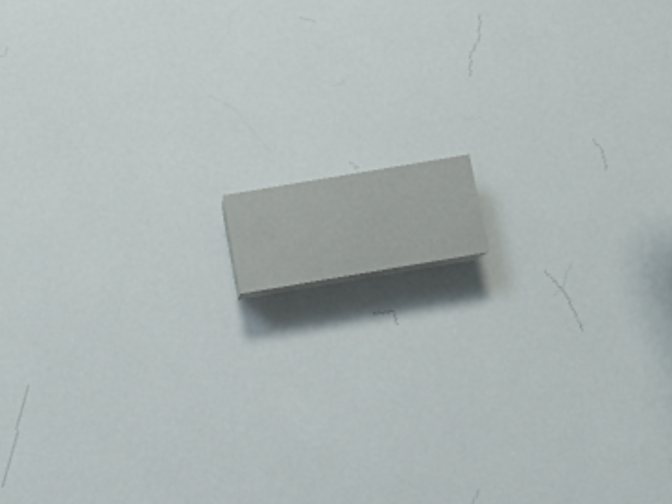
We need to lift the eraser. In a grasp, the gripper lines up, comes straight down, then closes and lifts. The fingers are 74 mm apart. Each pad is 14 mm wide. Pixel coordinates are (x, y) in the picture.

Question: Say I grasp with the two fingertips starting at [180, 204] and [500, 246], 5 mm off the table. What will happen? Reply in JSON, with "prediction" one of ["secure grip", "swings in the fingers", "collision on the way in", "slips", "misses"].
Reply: {"prediction": "secure grip"}
